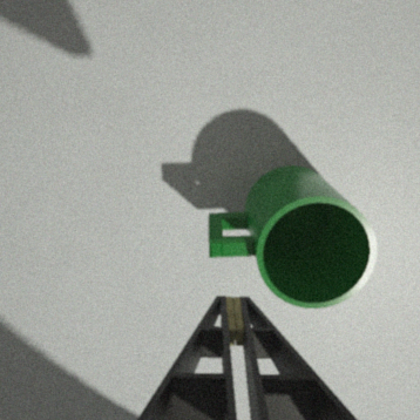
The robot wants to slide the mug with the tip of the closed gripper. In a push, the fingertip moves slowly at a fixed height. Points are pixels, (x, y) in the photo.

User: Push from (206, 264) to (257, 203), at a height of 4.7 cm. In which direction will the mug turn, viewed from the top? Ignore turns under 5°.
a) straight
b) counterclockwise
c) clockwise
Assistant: c
